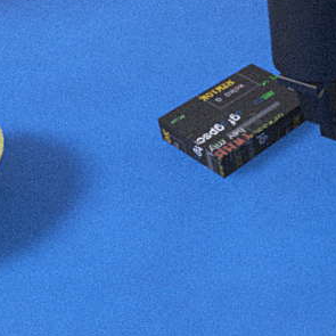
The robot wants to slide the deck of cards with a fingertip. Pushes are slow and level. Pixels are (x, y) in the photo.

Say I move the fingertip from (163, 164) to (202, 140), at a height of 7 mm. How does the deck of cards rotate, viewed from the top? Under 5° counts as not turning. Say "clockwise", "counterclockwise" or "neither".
neither
